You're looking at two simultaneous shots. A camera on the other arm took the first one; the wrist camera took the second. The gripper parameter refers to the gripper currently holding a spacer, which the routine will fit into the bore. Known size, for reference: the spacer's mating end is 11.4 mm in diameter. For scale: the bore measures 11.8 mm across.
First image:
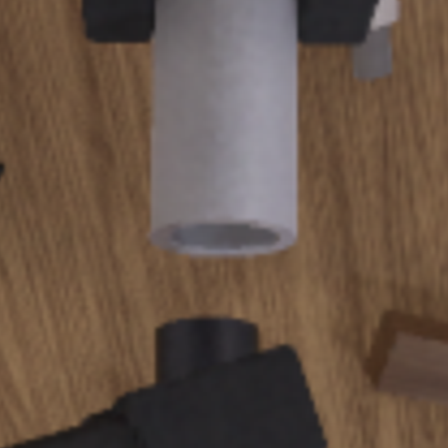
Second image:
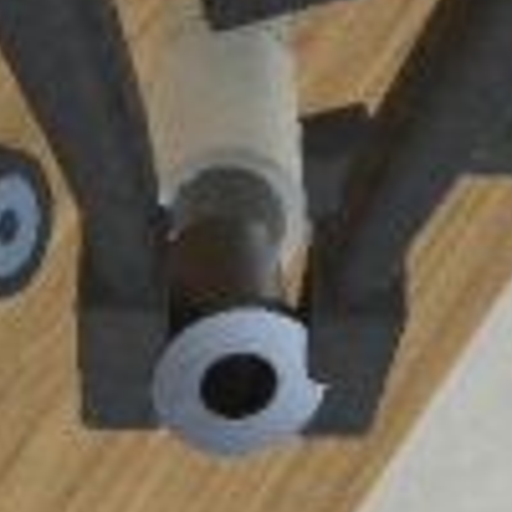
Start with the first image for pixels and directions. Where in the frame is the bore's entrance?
(222, 239)
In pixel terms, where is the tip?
(206, 331)
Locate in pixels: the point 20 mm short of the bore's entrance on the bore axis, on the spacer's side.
(220, 420)
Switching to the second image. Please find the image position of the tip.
(219, 269)
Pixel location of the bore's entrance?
(225, 225)
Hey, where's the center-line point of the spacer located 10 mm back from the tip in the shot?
(230, 333)
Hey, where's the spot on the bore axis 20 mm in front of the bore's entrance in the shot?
(226, 345)
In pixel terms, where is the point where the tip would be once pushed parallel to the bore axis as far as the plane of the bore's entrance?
(219, 210)
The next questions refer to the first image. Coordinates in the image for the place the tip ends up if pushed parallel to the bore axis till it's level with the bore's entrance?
(207, 239)
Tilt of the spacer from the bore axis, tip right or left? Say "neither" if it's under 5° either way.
neither
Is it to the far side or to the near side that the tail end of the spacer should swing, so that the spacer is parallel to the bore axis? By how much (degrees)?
4.8° to the far side
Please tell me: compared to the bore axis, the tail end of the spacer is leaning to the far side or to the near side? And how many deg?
4.8° to the near side
